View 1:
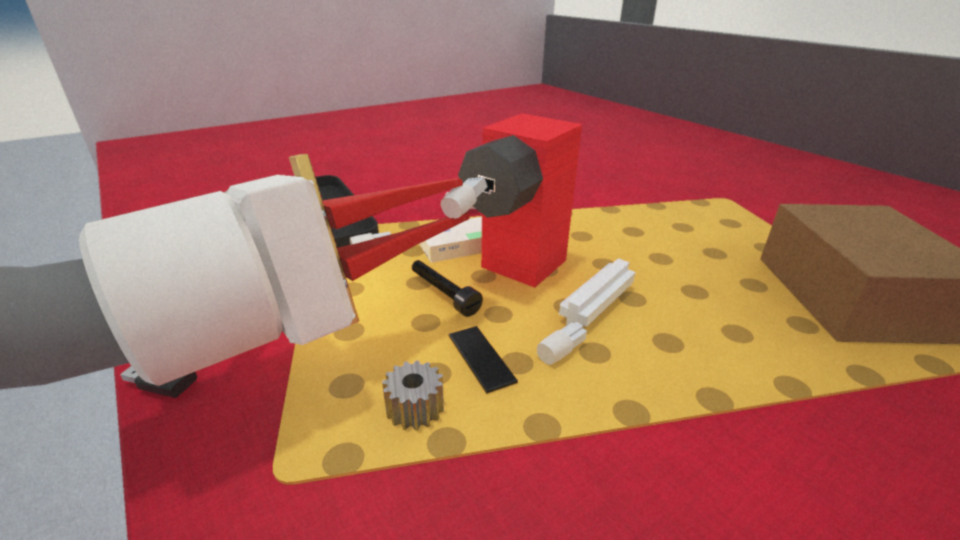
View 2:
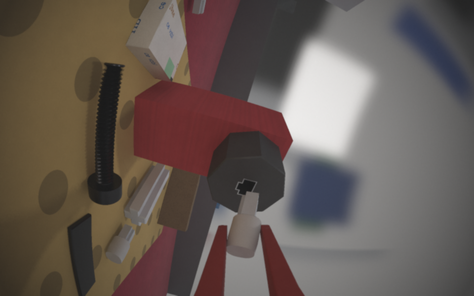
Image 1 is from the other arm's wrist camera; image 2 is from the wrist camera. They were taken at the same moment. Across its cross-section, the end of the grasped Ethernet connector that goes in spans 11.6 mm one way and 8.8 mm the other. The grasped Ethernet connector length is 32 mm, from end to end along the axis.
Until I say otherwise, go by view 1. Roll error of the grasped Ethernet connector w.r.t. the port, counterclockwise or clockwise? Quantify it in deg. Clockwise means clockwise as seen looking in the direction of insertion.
counterclockwise, 17°
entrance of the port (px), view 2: (246, 188)
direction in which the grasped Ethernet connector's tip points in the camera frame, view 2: [0.22, -0.59, 0.77]
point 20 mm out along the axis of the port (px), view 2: (246, 215)
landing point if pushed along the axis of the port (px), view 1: (485, 178)

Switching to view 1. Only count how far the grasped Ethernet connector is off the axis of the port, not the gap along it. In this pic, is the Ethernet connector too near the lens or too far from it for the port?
Too near
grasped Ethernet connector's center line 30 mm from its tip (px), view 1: (453, 206)
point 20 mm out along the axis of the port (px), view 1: (467, 193)
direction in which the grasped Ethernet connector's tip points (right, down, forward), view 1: [0.47, -0.58, 0.67]
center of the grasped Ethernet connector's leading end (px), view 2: (252, 198)
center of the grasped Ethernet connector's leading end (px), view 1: (478, 182)
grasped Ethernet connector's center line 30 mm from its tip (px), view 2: (241, 247)
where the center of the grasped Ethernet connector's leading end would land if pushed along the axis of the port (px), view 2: (252, 188)

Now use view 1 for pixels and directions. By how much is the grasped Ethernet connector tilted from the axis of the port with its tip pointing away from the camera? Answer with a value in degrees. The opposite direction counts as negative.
1
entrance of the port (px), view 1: (486, 183)

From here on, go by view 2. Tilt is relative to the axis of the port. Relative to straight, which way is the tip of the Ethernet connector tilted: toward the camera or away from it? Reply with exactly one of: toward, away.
toward

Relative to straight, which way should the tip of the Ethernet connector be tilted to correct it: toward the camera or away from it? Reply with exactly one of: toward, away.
away
